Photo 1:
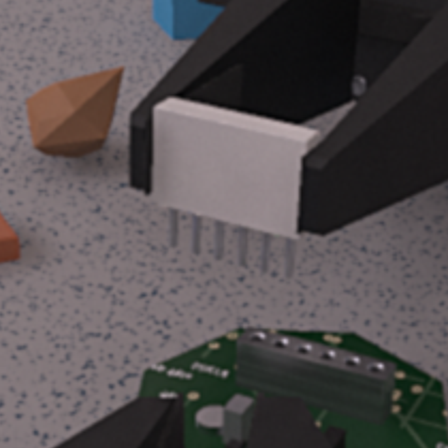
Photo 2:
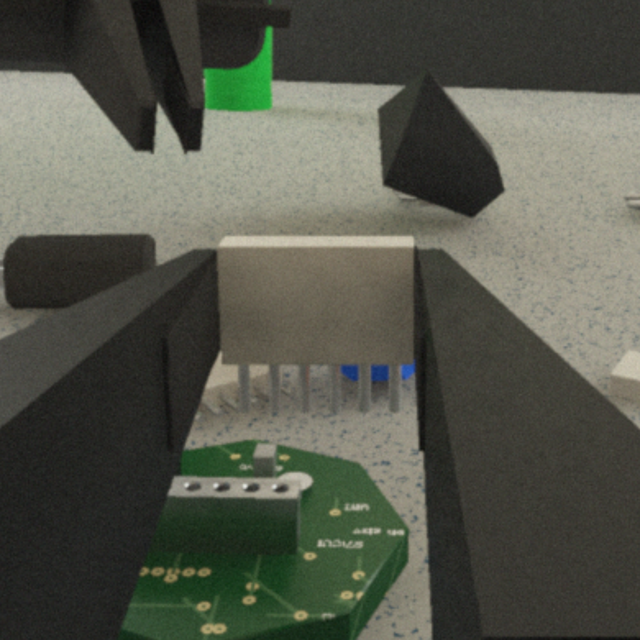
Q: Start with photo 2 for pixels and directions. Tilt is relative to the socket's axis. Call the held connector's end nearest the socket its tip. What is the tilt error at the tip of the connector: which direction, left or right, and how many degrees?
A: Right, 2°

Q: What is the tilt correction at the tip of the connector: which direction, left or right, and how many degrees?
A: Left, 2°

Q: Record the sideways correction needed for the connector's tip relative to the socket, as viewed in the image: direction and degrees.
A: Left, 2°

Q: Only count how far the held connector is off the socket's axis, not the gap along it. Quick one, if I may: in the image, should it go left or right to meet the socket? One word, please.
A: left

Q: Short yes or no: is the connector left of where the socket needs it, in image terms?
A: No

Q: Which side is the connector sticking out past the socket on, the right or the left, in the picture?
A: right

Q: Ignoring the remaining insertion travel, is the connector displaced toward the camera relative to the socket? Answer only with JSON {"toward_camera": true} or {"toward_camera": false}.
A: {"toward_camera": true}

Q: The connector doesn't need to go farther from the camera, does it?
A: Yes, it does.

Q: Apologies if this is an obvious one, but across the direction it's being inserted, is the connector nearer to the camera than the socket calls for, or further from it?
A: nearer

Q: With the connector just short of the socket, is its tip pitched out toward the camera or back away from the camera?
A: Back away from the camera

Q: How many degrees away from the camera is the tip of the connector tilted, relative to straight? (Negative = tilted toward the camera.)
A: 2°

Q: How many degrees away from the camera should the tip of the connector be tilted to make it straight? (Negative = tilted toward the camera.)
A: -2°
